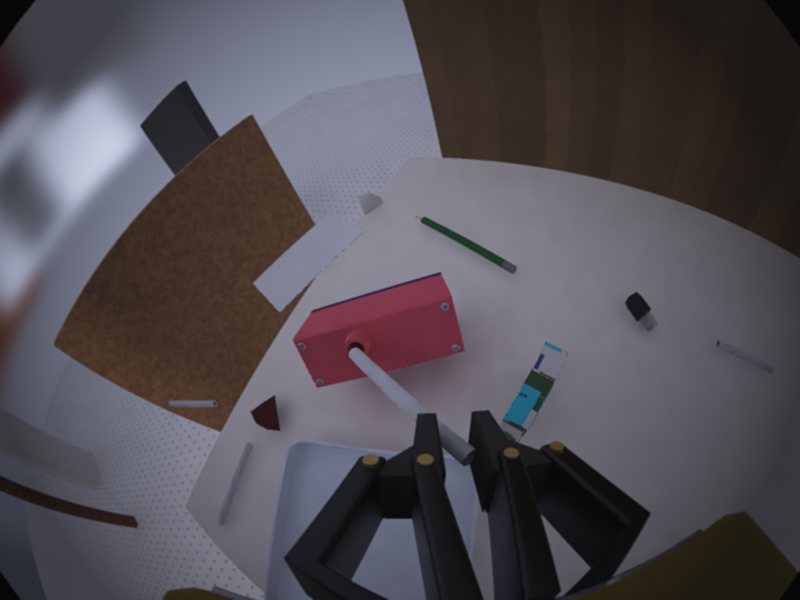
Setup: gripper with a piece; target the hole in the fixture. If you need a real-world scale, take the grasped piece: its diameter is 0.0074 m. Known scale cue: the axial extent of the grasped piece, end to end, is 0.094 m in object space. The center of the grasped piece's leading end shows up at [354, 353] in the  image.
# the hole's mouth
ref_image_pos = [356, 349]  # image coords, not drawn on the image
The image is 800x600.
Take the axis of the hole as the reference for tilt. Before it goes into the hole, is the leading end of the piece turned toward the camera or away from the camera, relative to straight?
away

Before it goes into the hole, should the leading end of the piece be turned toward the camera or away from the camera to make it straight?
toward

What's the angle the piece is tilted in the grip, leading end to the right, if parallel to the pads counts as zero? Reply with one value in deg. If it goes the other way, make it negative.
-33

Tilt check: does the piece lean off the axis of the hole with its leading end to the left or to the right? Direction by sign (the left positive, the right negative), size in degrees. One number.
+31

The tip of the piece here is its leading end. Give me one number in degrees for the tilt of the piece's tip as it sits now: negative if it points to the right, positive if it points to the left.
+31°
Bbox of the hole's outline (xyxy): [347, 341, 364, 356]
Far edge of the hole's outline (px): [354, 356]
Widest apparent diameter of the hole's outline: 17 px
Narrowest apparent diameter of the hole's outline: 14 px
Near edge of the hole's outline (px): [358, 342]
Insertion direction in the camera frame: [0.00, -0.37, 0.93]
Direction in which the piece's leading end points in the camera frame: [-0.54, -0.29, 0.79]
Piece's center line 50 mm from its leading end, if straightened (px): [339, 411]
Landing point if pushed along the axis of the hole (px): [356, 349]
